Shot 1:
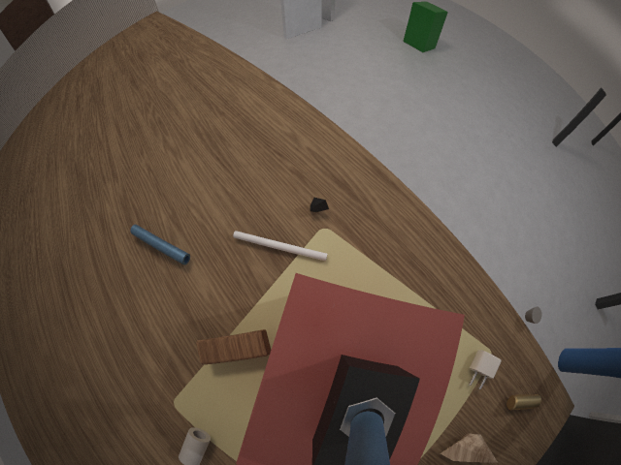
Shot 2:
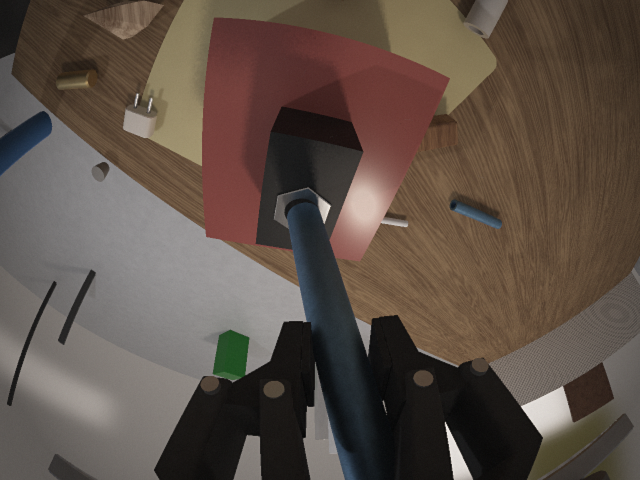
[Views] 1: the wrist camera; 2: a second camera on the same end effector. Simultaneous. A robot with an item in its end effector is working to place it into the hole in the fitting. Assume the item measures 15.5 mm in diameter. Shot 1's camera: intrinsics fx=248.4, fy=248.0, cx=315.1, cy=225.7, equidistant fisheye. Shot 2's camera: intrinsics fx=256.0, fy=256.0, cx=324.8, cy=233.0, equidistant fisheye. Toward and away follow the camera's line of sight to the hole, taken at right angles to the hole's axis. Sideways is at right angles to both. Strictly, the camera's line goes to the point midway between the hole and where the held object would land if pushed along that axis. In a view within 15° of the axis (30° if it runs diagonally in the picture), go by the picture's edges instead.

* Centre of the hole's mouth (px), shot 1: [368, 422]
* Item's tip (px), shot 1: [367, 424]
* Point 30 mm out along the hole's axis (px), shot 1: [383, 450]
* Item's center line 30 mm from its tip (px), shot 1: [367, 454]
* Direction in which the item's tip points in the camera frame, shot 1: [0.18, 0.35, 0.92]
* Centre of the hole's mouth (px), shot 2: [301, 212]
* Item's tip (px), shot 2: [303, 216]
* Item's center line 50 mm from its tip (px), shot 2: [328, 311]
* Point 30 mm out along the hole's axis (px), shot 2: [299, 262]
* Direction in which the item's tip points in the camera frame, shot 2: [-0.22, -0.68, 0.70]
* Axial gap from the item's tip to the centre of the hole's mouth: 2.6 mm
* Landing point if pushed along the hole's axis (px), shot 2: [304, 212]
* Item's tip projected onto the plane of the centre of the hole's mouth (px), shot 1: [366, 422]
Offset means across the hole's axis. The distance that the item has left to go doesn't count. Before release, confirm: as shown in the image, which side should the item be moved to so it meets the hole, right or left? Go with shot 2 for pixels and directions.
Left
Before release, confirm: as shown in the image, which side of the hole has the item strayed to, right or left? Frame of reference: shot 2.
Right
